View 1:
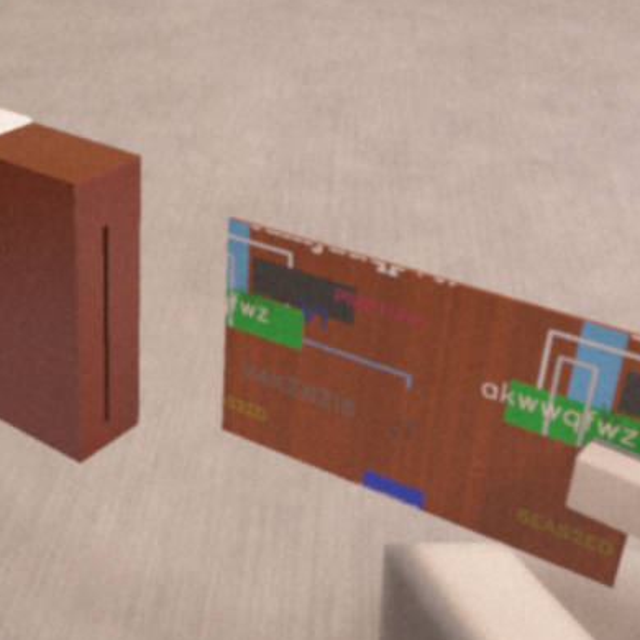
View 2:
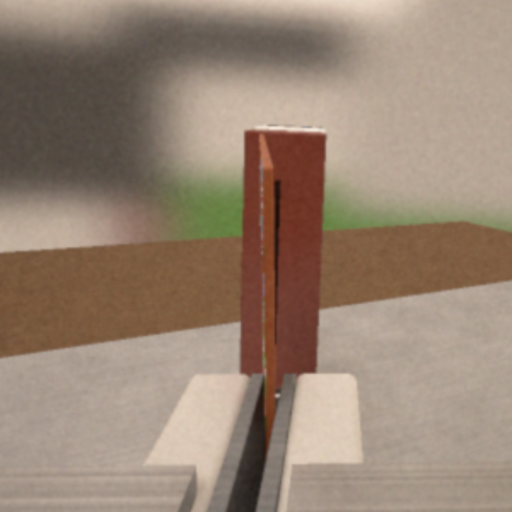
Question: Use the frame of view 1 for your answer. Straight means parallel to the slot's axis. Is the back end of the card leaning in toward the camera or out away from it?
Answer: away

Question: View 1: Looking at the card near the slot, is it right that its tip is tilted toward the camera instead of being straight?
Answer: Yes

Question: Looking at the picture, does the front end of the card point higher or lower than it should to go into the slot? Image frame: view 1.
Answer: lower

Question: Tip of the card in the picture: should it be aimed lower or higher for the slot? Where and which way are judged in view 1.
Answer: higher

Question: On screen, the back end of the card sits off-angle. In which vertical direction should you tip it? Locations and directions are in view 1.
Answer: Down

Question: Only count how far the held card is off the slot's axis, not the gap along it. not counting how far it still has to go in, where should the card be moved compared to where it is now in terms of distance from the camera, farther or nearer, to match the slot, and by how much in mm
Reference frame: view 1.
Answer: farther, 9 mm

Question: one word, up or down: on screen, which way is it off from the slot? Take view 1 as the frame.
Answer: up

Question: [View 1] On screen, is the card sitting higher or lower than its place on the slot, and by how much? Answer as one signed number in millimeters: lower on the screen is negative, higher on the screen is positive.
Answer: +11 mm

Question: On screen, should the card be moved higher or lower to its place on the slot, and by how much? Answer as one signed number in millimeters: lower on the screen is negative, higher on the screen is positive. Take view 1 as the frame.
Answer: -11 mm

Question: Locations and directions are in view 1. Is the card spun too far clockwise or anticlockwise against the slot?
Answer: anticlockwise
